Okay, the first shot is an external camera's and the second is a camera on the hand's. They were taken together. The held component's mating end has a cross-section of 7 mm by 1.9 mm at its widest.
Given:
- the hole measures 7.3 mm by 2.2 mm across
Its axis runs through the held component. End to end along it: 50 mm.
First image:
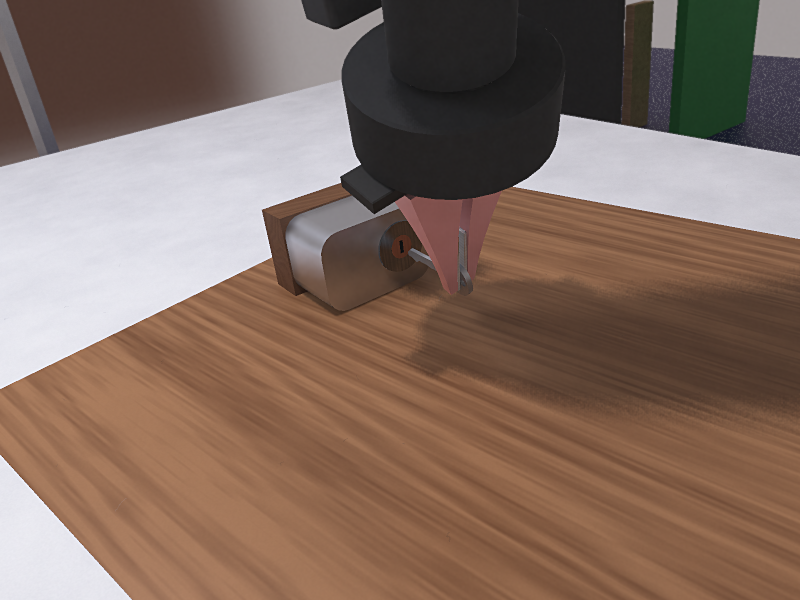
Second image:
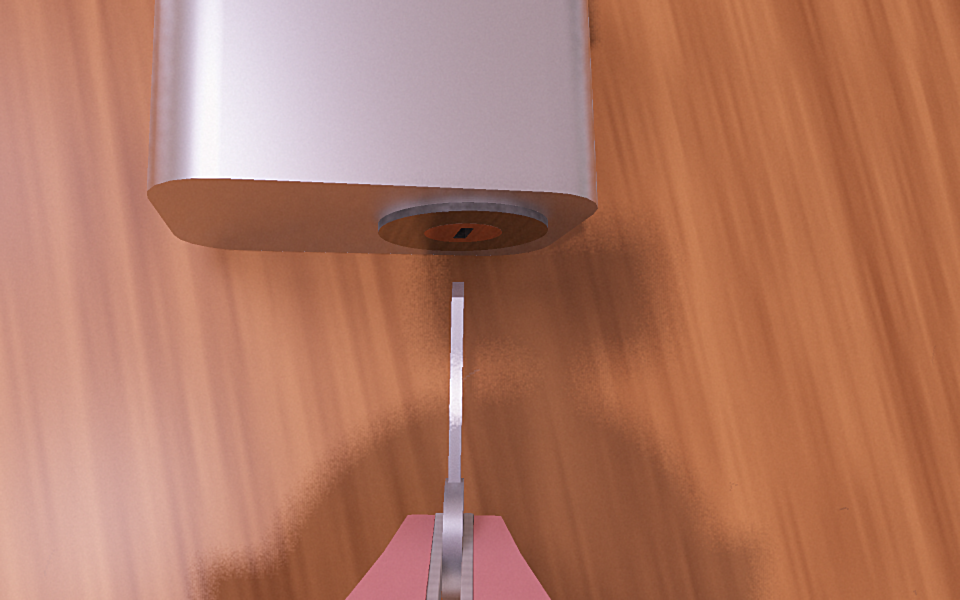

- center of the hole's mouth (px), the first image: (401, 246)
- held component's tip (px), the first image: (409, 252)
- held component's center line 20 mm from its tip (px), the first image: (432, 264)
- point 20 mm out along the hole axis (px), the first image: (424, 257)
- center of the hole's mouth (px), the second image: (463, 233)
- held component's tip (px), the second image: (458, 282)
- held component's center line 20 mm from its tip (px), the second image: (456, 404)
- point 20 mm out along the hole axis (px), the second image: (465, 352)
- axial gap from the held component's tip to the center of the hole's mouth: 8.3 mm
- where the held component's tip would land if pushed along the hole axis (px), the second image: (457, 234)
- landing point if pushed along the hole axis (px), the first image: (400, 248)
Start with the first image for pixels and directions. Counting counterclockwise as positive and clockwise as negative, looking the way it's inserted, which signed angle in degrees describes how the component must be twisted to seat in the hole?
-12°
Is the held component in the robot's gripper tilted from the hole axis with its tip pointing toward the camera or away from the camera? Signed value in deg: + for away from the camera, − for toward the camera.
2
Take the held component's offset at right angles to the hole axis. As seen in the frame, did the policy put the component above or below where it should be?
Below
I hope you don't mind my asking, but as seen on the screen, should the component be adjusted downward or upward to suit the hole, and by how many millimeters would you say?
Upward, 1.1 mm
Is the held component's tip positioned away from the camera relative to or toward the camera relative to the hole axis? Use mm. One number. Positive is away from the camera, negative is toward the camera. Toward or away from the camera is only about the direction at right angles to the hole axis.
-0.2
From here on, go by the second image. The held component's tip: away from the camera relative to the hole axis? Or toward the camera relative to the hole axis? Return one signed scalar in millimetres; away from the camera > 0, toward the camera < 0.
0.6
